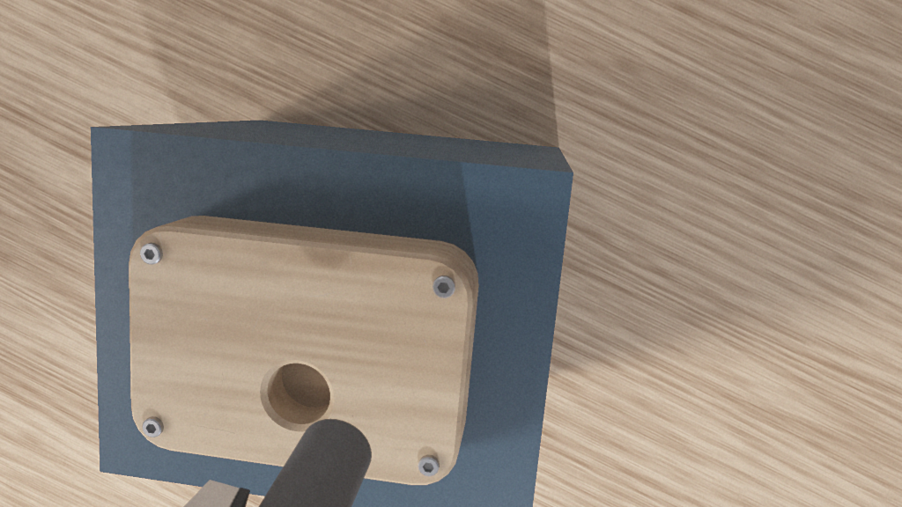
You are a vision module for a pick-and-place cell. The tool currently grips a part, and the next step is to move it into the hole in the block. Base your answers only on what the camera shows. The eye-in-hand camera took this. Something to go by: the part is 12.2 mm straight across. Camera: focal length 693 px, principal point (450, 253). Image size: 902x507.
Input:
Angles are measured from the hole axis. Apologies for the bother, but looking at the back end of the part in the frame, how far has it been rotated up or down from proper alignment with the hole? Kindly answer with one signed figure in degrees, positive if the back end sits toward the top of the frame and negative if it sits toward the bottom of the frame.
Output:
-8°
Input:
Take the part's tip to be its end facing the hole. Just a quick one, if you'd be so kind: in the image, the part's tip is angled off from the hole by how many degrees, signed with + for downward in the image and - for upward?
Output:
-8°
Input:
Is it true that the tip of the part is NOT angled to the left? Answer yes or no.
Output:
yes
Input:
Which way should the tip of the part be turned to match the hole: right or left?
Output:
Left
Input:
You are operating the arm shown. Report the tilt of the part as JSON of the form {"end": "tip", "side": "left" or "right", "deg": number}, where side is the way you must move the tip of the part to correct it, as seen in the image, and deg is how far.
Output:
{"end": "tip", "side": "left", "deg": 2}
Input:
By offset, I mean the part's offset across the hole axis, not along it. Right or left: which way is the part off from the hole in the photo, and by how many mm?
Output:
Right, 13.8 mm
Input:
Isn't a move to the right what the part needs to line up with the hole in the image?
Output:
No
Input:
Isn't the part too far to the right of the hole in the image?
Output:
Yes
